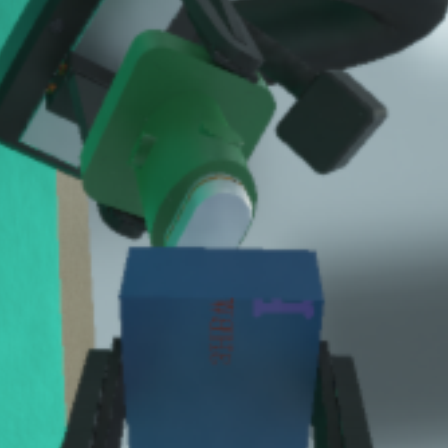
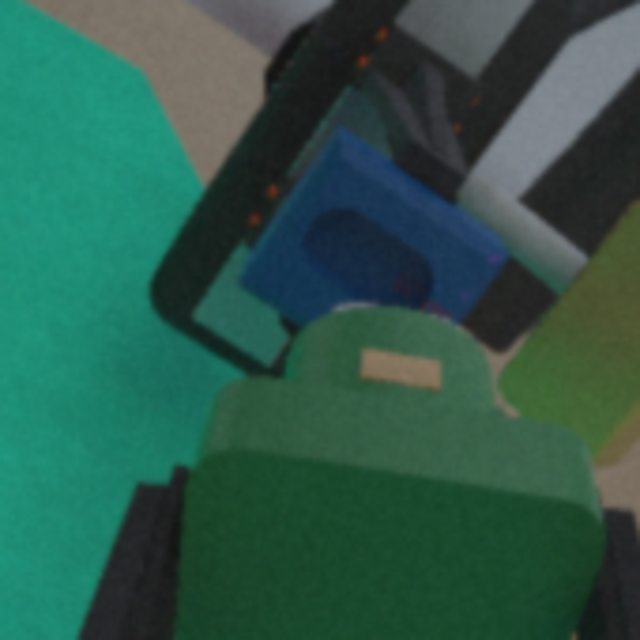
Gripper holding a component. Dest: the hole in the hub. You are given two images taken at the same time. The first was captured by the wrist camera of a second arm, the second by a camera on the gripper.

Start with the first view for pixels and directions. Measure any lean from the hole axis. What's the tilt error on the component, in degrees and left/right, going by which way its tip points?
11.1° right
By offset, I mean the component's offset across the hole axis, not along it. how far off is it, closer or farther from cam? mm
closer, 5 mm
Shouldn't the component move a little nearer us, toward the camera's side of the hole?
No
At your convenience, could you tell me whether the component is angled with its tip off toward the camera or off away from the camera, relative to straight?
Away
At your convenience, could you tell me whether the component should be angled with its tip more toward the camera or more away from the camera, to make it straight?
Toward
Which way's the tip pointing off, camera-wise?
Away from the camera.
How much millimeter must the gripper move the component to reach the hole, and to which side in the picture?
3 mm to the right
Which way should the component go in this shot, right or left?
It should go right.
